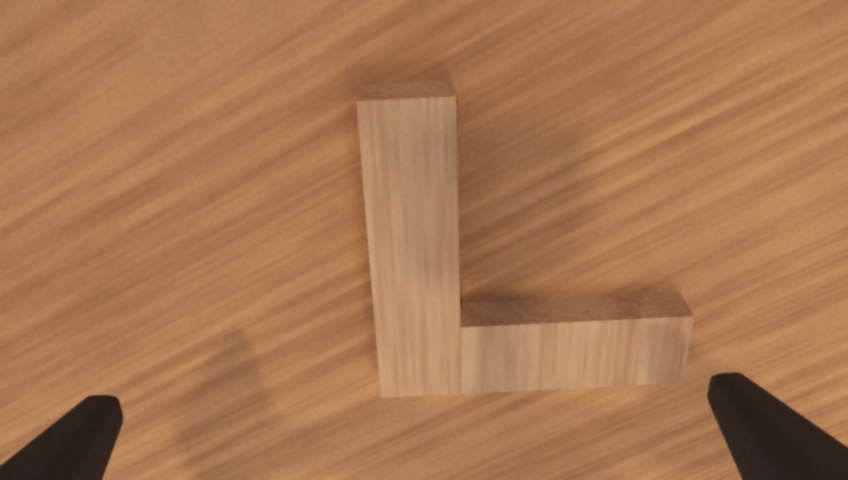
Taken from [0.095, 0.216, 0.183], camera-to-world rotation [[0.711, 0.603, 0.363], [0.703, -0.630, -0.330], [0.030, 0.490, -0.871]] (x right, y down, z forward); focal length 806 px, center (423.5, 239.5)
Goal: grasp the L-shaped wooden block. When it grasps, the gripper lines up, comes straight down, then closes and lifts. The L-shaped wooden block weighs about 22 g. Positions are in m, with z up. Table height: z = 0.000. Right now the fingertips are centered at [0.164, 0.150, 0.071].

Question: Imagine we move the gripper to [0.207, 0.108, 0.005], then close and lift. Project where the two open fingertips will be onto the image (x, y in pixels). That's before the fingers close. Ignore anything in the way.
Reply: [234, 413] and [598, 400]

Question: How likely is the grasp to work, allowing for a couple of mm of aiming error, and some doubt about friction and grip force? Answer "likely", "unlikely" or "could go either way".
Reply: unlikely

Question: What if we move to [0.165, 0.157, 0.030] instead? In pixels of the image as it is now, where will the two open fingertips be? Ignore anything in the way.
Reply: [204, 265] and [677, 249]

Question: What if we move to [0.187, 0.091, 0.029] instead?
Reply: [116, 470] and [522, 455]

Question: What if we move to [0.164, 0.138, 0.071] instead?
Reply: [85, 443] and [657, 422]

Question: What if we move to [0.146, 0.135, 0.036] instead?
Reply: [62, 293] and [551, 277]

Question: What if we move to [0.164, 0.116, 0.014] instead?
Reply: [112, 329] and [525, 315]

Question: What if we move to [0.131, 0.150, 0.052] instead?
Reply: [0, 243] and [570, 224]
